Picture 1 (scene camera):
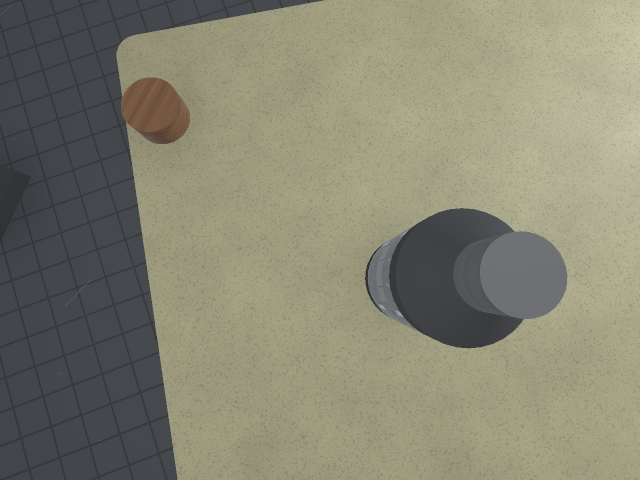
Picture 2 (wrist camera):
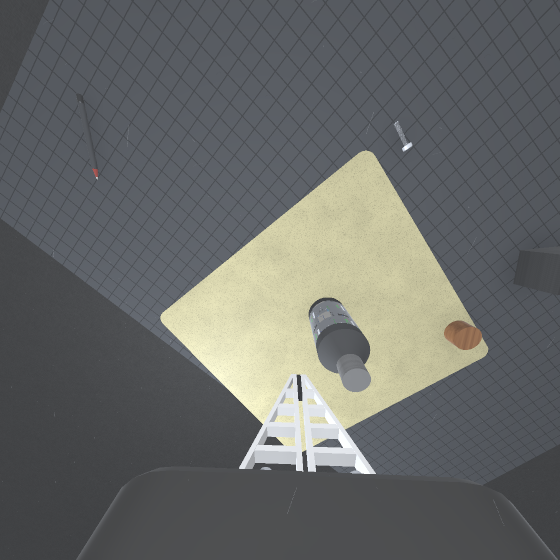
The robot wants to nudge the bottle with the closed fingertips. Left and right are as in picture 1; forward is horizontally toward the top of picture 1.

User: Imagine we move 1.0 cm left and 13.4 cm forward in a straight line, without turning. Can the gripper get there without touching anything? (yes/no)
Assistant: yes
